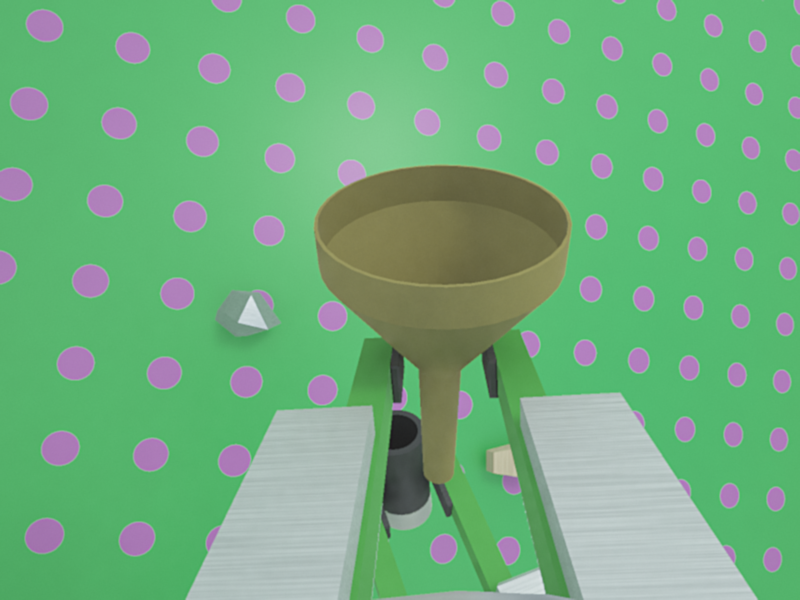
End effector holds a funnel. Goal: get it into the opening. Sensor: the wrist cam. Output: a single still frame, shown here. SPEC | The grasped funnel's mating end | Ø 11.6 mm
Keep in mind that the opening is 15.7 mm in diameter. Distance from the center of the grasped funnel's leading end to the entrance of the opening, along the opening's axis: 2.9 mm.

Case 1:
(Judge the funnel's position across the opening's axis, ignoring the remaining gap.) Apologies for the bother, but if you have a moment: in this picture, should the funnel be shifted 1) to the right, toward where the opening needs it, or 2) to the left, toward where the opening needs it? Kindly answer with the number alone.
2
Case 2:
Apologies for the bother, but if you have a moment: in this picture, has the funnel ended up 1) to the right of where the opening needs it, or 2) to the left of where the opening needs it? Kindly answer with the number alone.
1
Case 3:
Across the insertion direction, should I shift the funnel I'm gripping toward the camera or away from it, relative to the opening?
I should shift it away from the camera.
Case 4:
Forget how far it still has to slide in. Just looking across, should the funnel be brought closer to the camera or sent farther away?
farther away
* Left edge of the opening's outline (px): (371, 434)
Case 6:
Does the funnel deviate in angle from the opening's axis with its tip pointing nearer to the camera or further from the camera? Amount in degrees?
1° further
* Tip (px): (438, 471)
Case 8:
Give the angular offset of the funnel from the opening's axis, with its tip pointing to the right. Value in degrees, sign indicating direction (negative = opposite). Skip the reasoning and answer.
-3
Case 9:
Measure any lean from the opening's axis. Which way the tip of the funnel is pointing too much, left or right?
It points too much to the left.
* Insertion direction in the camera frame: [0.09, 0.81, 0.57]
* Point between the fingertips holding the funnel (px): (442, 348)
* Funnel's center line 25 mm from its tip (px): (439, 413)
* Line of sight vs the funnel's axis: 39°
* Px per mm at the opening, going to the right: 3.0
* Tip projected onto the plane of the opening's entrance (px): (439, 477)
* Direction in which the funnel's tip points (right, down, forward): [0.03, 0.81, 0.58]
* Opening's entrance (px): (394, 431)
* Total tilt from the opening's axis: 3°
